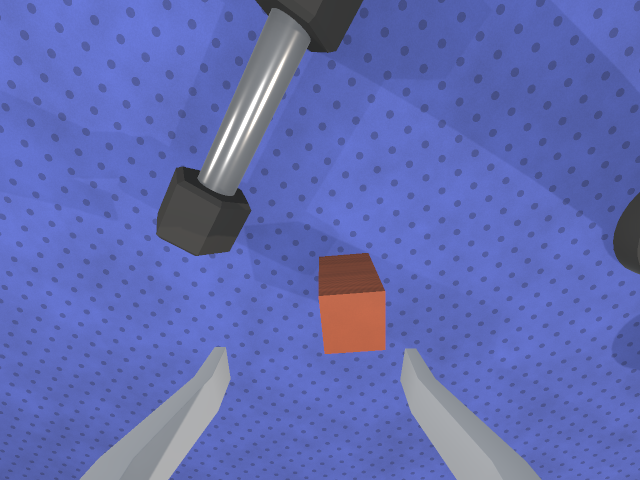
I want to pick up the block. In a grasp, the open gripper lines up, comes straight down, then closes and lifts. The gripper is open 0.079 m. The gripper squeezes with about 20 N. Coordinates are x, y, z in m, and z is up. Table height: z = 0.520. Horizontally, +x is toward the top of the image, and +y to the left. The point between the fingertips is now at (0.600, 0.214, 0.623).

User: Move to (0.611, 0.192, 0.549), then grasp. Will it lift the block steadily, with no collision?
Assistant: Yes.

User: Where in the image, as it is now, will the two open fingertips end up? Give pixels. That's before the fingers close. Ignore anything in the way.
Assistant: (292, 267) and (404, 268)

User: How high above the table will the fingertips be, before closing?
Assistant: 0.029 m

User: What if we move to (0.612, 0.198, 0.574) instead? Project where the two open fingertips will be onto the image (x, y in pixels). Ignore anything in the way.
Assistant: (278, 284) and (406, 285)

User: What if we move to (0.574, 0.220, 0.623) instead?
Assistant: (221, 403) and (383, 404)

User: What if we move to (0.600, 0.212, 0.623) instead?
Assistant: (232, 363) and (406, 364)

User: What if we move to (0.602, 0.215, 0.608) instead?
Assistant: (234, 335) and (391, 337)

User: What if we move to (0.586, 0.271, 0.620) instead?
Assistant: (116, 380) and (279, 382)

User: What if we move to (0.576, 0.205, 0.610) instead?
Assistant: (259, 377) and (407, 378)

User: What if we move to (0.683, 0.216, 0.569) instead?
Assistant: (238, 163) and (385, 164)
